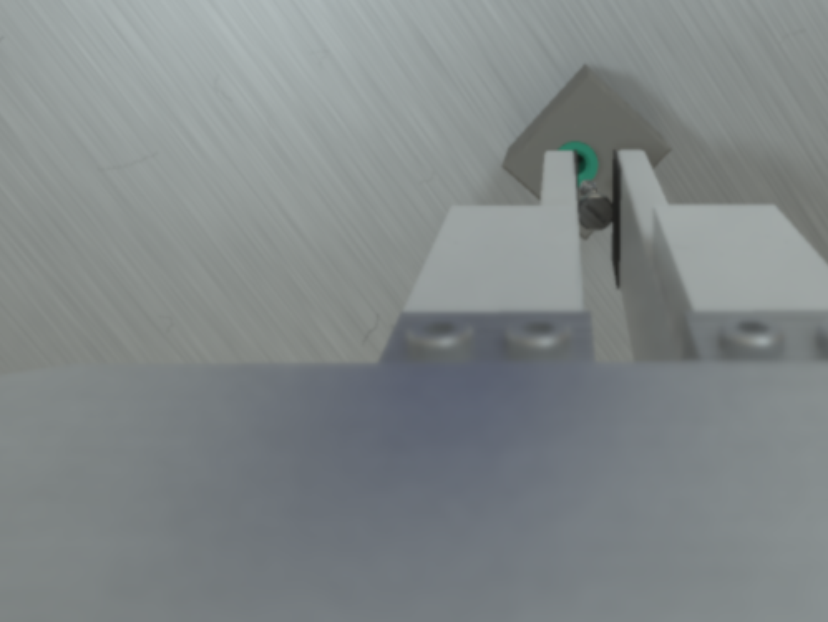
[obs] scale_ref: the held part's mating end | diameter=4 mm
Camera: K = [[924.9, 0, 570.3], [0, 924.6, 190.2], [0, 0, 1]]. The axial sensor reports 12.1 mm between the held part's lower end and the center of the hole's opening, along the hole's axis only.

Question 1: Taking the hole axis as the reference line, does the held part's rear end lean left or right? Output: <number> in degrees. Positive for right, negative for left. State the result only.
2

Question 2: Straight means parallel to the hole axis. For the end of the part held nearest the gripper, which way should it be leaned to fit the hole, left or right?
left

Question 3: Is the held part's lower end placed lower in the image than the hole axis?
yes

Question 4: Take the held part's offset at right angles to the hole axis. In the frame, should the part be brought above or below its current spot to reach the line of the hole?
Above

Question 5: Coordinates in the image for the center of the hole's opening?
(575, 165)

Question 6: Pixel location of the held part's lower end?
(587, 187)

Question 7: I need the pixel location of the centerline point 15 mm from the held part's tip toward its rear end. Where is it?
(592, 201)

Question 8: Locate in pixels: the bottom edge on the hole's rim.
(575, 176)

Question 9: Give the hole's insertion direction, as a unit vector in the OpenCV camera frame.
[-0.01, -0.20, 0.98]

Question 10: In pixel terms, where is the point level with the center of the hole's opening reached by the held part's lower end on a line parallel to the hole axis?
(586, 178)
